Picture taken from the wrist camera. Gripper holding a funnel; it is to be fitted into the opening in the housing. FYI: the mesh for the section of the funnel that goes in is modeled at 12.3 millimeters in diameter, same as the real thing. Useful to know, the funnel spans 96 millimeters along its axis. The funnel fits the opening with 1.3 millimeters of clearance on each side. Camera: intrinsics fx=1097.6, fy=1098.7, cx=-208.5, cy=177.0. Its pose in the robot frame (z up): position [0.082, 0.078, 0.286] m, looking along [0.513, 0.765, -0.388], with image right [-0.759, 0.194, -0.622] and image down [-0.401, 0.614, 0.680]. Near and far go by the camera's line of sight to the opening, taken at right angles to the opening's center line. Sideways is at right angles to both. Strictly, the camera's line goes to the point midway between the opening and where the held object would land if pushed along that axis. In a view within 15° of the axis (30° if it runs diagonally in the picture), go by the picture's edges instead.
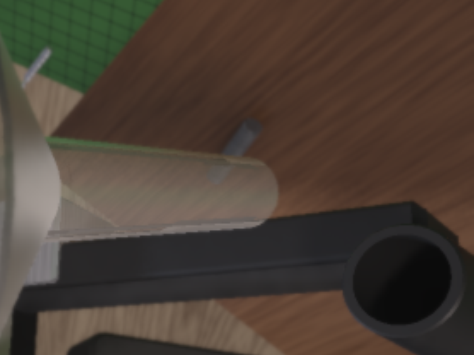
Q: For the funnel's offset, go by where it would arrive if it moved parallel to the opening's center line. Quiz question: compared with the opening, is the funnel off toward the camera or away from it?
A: Away from it

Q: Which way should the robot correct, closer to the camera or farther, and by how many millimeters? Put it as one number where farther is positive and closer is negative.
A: -2.2 mm

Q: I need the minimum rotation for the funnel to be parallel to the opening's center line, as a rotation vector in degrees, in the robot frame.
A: [15, 10, 3]

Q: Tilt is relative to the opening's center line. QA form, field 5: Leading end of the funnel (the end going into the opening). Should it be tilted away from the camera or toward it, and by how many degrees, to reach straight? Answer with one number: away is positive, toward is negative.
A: -10°

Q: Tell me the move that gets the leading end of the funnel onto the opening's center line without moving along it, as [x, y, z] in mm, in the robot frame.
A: [-2.1, -1.1, 0.0]

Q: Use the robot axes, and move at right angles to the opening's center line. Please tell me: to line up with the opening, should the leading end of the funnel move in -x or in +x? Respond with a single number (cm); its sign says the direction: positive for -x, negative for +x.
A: 0.21

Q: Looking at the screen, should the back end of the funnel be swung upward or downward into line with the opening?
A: upward

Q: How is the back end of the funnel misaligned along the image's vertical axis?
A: Tilted down

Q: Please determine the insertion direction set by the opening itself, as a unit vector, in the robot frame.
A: [-0.41, 0.78, -0.47]
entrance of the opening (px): [400, 279]
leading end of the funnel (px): [243, 192]
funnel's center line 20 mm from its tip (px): [161, 191]
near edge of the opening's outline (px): [442, 304]
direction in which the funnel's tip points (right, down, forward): [0.78, 0.02, 0.62]
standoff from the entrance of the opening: 4.35 cm
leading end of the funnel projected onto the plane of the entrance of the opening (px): [385, 277]
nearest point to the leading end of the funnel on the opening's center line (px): [259, 194]
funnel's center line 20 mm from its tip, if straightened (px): [162, 143]
